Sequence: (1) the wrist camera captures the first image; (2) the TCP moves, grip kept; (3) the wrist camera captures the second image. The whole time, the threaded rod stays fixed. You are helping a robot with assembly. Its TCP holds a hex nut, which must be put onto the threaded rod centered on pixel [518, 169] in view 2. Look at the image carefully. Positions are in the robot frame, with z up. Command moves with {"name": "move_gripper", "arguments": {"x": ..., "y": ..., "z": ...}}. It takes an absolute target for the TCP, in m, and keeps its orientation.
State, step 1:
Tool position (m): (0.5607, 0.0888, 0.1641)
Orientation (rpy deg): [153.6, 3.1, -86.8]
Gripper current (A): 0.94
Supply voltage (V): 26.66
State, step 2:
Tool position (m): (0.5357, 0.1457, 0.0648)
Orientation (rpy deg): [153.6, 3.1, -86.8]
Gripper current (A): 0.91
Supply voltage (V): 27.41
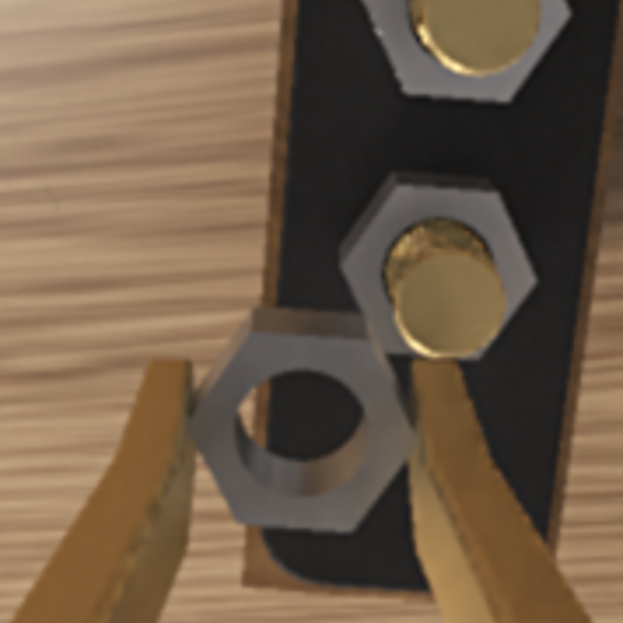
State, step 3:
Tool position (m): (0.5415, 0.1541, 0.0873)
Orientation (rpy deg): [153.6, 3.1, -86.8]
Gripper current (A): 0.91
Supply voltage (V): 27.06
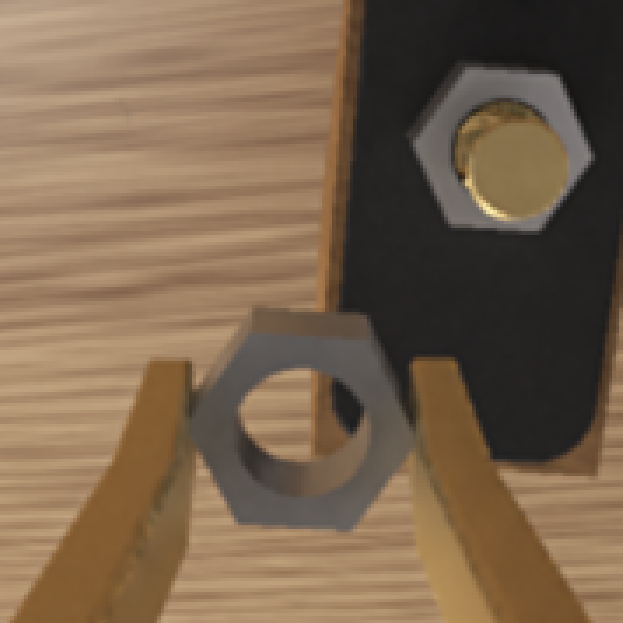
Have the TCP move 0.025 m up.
{"name": "move_gripper", "arguments": {"x": 0.5415, "y": 0.1541, "z": 0.1123}}
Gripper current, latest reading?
0.91 A
